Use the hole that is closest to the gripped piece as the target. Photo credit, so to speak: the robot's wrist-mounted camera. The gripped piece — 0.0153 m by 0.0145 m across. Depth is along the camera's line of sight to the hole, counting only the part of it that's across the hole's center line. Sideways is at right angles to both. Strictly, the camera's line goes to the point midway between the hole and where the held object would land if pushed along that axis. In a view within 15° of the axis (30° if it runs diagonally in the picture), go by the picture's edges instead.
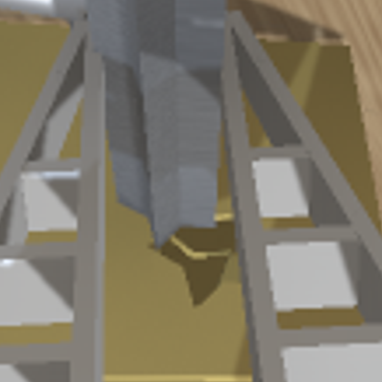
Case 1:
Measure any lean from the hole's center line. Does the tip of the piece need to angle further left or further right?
Further left

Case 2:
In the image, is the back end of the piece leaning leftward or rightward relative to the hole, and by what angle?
Leftward, 9.3°

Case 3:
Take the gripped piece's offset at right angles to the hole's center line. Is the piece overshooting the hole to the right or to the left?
left

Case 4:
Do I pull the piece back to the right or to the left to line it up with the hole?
right
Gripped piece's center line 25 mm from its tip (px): (167, 139)
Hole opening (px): (210, 247)
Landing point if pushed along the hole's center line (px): (168, 206)
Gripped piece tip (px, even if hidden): (170, 201)
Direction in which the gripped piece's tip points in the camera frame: [0.02, 0.53, 0.84]

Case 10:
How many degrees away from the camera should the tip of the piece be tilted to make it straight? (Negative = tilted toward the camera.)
-11.6°

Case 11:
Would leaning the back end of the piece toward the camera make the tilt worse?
Yes
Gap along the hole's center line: 1.7 mm

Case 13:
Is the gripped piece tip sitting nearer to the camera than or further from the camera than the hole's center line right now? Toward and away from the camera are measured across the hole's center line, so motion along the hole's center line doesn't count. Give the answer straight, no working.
Further
